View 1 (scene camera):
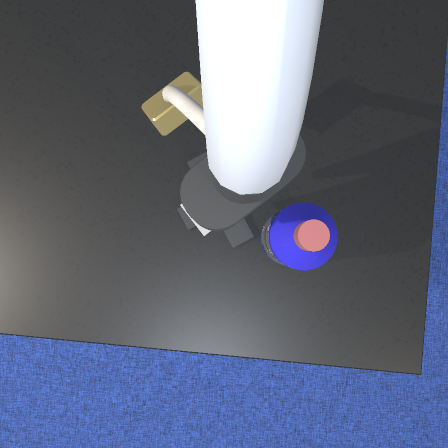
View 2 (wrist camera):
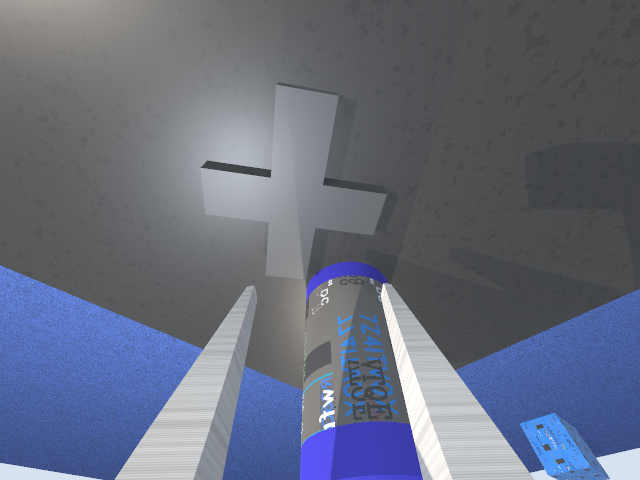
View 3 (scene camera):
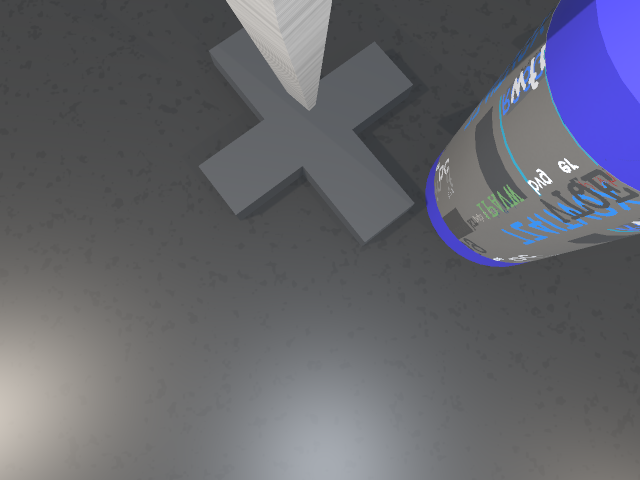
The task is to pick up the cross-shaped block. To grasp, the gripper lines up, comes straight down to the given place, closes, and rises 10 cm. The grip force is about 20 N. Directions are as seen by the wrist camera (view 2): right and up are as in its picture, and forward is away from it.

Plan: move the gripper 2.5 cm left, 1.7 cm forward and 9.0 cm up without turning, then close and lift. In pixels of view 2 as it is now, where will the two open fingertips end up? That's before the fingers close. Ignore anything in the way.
(214, 108) and (325, 106)

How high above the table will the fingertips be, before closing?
0.2 cm

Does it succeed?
No

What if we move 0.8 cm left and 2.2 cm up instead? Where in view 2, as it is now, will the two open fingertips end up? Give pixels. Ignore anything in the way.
(238, 241) and (364, 239)

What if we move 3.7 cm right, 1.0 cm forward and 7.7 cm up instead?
(338, 127) and (454, 126)

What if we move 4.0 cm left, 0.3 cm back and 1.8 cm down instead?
(161, 334) and (291, 331)

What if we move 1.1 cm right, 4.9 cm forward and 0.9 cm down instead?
(292, 291) and (380, 289)

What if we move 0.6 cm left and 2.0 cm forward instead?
(254, 284) and (361, 282)

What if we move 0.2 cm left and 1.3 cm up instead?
(251, 262) and (377, 260)

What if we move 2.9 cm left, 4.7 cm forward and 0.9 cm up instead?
(228, 262) and (318, 260)

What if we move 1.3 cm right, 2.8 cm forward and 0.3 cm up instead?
(291, 275) and (393, 274)
